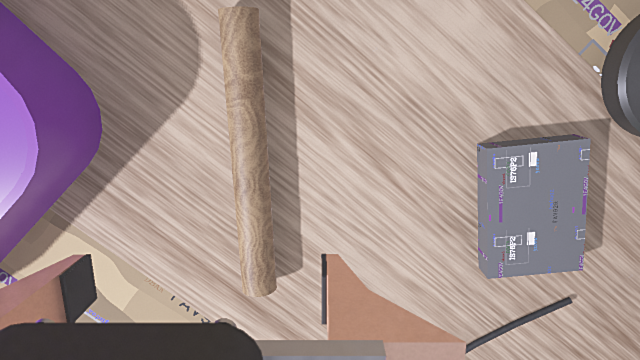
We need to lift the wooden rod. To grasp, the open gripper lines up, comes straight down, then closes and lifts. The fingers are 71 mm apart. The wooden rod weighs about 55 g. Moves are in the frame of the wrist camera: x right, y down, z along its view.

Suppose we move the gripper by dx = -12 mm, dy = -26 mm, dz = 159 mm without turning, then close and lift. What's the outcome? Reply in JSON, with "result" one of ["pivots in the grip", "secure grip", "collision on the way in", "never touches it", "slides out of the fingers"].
{"result": "secure grip"}

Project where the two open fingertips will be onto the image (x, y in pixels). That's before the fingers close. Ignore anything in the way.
[198, 186] and [303, 186]

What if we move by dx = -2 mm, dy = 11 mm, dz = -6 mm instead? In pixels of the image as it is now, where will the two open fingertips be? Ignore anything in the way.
[77, 318] and [313, 317]

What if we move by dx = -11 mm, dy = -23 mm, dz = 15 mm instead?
[83, 199] and [288, 199]

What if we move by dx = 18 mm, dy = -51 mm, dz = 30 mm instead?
[181, 126] and [368, 126]
